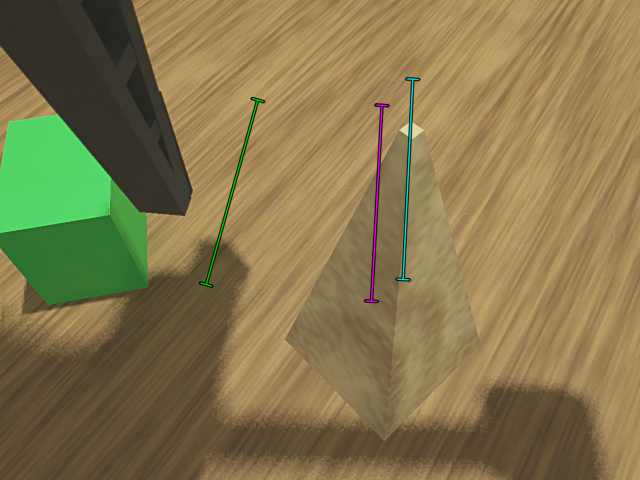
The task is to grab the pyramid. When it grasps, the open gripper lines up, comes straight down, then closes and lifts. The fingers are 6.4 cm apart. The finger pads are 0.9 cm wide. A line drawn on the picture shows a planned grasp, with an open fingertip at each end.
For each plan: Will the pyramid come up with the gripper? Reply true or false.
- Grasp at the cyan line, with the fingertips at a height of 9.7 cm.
true
